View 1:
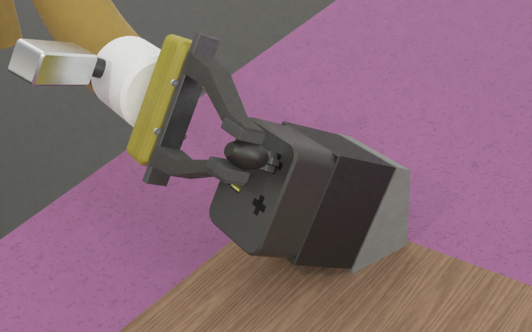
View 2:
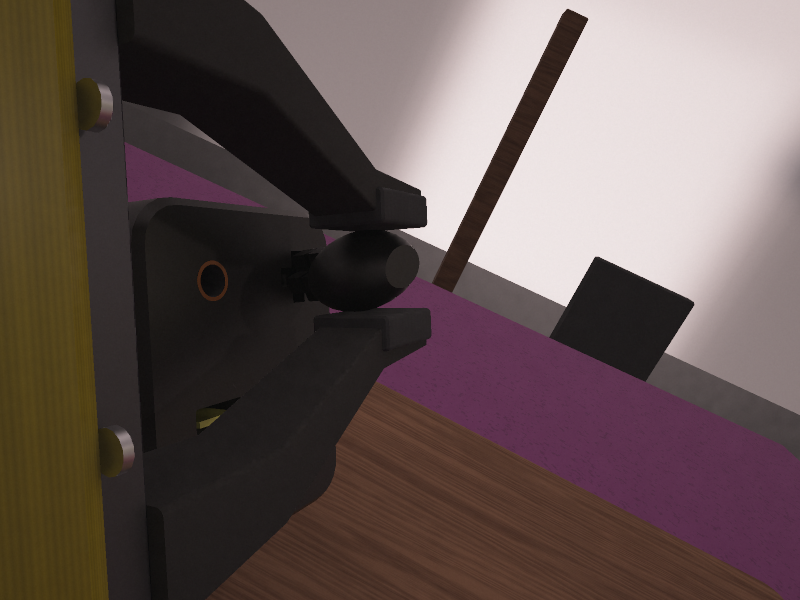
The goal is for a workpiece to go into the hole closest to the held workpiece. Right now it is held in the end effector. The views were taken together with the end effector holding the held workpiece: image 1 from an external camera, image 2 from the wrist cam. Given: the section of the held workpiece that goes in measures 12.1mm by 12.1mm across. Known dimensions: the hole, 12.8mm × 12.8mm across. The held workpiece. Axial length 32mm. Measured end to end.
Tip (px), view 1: x=274, y=163
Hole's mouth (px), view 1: x=275, y=163
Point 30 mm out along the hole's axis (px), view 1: x=237, y=156
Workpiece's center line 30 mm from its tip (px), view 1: x=231, y=150
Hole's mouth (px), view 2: x=297, y=276
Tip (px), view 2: x=304, y=276
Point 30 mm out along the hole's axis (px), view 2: x=405, y=272
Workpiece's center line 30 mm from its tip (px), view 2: x=396, y=266
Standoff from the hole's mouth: 1.7 mm
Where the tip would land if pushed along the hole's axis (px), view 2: x=299, y=276
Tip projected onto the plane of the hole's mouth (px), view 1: x=276, y=163
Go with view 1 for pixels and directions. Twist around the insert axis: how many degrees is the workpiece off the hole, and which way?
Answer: 22°, counterclockwise
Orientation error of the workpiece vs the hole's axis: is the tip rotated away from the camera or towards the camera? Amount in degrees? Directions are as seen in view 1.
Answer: Towards, 11°
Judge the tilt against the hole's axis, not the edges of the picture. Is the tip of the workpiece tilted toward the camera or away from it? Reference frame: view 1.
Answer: toward
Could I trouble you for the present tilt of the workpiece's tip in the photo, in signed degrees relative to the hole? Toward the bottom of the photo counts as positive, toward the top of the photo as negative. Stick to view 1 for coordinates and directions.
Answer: +6°
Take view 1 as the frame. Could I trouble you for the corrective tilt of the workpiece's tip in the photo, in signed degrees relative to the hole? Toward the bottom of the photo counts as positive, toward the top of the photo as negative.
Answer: -6°
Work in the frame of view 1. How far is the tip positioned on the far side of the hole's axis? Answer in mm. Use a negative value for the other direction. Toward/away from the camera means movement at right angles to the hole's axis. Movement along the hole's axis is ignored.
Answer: -0.5
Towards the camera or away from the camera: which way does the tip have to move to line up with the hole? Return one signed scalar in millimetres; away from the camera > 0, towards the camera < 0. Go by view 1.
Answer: 0.5
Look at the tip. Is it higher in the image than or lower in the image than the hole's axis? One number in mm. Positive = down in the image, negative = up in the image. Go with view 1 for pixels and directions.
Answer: 0.1
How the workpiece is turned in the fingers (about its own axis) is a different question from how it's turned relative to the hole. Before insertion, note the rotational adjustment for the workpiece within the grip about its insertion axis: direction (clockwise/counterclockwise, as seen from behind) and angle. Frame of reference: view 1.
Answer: Clockwise, 22°
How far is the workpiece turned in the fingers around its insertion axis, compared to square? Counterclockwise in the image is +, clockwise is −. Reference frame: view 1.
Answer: 22°
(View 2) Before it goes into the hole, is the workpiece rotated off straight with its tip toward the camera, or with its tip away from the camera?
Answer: It's rotated with its tip away from the camera.
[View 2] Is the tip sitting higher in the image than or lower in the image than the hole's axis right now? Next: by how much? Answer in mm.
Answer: Higher, 0.1 mm
